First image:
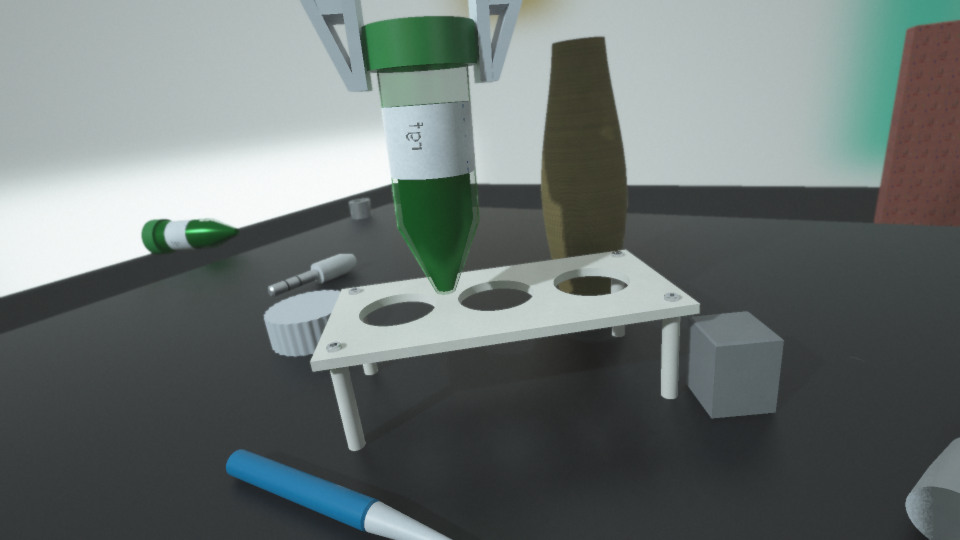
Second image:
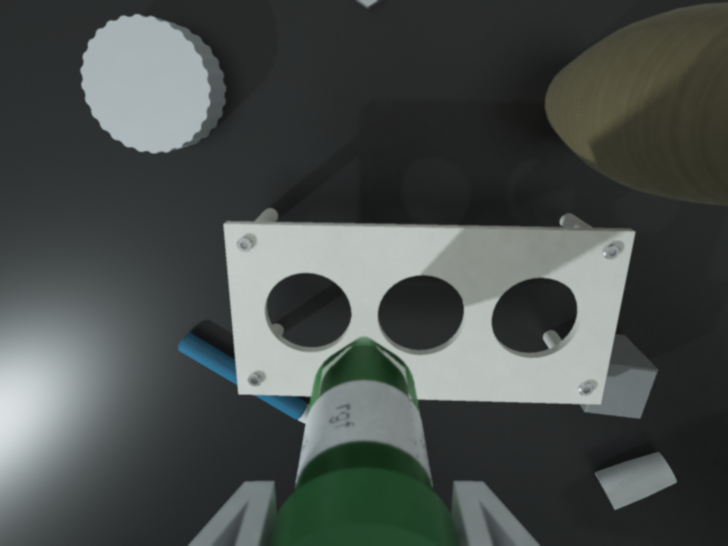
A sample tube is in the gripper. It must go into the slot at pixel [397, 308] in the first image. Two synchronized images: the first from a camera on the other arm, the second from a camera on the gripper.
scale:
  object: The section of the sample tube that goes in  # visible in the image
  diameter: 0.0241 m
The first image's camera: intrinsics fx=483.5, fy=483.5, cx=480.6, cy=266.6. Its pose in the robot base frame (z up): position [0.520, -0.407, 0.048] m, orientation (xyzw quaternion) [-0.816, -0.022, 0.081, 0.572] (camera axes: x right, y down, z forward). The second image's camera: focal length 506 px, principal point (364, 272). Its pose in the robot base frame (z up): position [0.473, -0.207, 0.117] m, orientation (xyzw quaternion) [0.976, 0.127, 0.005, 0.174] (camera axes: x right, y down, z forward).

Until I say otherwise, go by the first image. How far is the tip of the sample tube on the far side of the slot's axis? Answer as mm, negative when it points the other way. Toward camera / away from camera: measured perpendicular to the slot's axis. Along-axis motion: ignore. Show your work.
The first image: tip at (445, 290), slot at (397, 308)
The second image: tip at (364, 345), slot at (308, 313)
Let g be the gap along the axis, d the offset away from the first image's camera, and s the offset to the right in the first image
s ≈ 15.7 mm
In the first image it looks 2.6 mm out along the axis: 0.92 g + 0.39 d - 0.02 s = 2.6
In the second image it looks 3.7 mm out along the axis: 0.44 g - 0.83 d - 0.34 s = 3.7
Solving: g = 6.4 mm, d = -7.5 mm
Answer: -7.5
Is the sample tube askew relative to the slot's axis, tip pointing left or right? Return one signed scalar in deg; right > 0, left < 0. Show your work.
Tip at (445, 290)
50 mm back along its center line: (428, 122)
If it were straight, that would be at (421, 123)
The difference has a component of 6.3 px right
At about 3.65 px/mm, that's 6.3 / 3.65 = 1.7 mm
Its rear end leans asin(1.7 / 50) = 2° that way, so its tip points left
Answer: -2
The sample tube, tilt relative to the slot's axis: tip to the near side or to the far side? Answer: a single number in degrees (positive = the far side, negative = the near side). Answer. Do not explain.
0
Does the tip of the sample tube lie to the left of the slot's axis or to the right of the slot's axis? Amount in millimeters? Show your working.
Tip at (445, 290), slot at (397, 308)
Gap along the axis ≈ 6.3 mm
Pushed straight in, it lands at (448, 309)
Its miss has a component of 49.8 px right
Scale that way ≈ 3.17 px/mm
Offset = 49.8 / 3.17 = 15.7 mm
Answer: Right, 15.7 mm
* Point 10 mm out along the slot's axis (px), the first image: (392, 280)
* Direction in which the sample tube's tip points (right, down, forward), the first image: [0.07, 0.94, 0.33]
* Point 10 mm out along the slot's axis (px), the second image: (302, 329)
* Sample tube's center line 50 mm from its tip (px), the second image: (364, 477)
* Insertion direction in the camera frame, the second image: [0.03, -0.34, 0.94]
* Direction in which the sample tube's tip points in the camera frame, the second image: [0.00, -0.35, 0.94]
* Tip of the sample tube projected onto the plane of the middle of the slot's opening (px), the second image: (364, 335)
